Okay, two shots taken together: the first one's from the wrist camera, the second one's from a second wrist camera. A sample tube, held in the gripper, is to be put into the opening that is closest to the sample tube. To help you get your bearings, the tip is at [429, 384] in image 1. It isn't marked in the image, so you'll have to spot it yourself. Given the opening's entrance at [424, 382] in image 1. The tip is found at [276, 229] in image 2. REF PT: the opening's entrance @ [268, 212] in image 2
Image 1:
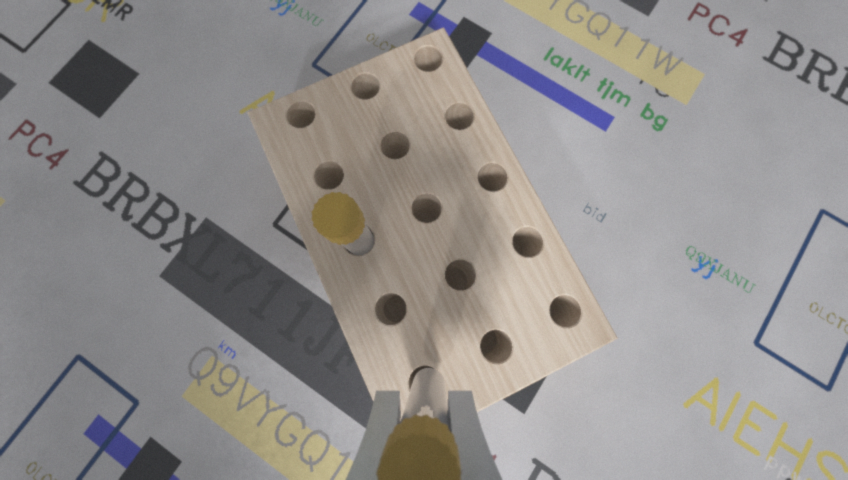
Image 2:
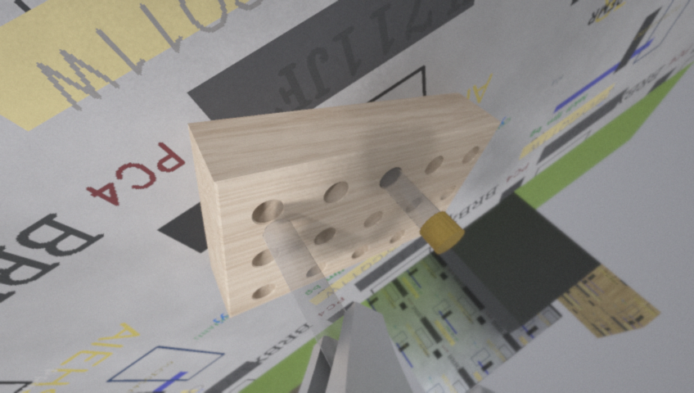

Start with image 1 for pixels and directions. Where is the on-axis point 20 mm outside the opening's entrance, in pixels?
[425, 393]
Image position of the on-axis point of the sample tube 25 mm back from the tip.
[427, 400]
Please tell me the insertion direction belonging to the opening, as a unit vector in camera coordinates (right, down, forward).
[0.00, 0.18, 0.98]
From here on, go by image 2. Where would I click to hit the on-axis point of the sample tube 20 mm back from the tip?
[298, 267]
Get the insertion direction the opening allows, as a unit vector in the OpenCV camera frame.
[-0.52, -0.67, 0.53]
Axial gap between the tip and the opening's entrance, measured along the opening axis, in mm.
8.1 mm
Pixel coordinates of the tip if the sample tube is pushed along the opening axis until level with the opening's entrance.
[269, 215]
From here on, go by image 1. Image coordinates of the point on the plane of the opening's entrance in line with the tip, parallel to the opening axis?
[428, 380]
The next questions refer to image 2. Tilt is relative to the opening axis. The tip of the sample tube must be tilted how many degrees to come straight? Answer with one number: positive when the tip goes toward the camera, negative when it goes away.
+2°
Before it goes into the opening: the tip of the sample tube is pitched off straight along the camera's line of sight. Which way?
Away from the lens
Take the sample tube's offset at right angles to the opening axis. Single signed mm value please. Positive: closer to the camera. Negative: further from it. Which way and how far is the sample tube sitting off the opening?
-1.8
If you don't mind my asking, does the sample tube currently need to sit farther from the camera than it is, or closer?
closer
